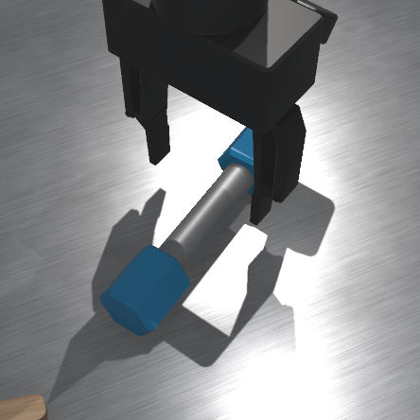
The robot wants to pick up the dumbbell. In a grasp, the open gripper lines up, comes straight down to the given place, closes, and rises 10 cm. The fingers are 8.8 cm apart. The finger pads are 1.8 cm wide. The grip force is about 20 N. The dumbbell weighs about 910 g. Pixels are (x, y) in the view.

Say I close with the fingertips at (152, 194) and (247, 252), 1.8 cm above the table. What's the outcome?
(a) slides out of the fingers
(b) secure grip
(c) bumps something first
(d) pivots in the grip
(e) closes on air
b
